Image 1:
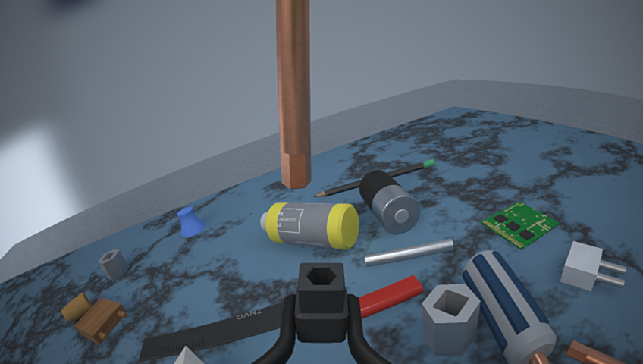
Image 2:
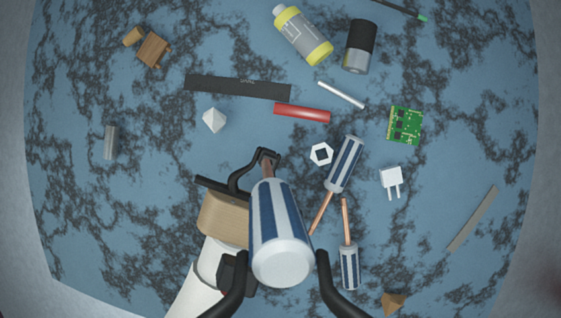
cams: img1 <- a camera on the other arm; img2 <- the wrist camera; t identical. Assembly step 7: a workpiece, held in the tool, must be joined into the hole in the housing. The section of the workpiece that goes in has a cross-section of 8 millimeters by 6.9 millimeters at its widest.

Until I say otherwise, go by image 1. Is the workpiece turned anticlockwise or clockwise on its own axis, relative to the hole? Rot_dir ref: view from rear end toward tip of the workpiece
Anticlockwise
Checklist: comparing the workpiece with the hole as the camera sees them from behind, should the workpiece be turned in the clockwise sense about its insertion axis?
Yes
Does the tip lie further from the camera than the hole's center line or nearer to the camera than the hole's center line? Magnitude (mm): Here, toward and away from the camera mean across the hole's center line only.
Further, 7.6 mm
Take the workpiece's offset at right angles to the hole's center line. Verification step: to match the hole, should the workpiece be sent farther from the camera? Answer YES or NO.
NO
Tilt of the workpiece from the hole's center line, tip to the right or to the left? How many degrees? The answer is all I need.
0 degrees
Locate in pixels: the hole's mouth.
(321, 275)
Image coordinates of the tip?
(296, 183)
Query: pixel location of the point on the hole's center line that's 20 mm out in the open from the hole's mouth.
(321, 219)
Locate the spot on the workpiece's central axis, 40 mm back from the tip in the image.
(292, 30)
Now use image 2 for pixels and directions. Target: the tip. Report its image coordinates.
(265, 162)
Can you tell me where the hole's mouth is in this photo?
(268, 163)
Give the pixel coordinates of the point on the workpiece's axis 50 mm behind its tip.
(269, 185)
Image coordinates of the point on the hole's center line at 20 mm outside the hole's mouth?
(269, 170)
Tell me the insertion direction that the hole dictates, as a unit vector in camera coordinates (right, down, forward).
[-0.10, -0.29, 0.95]
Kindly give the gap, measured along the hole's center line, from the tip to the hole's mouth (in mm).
26.6 mm
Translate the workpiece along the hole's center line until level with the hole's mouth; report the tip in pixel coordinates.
(264, 153)
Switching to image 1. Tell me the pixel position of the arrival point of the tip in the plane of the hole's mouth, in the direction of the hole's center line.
(300, 259)
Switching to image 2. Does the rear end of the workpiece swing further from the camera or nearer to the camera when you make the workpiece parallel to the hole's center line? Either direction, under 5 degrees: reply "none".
none
